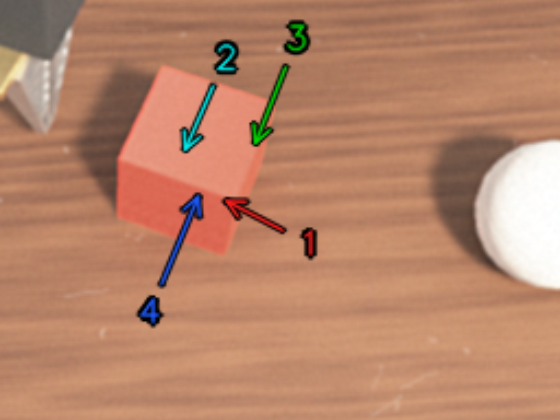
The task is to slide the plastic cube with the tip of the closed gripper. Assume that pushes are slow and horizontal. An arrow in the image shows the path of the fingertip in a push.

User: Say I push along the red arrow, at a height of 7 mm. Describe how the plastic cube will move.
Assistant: It slides along with almost no turn.
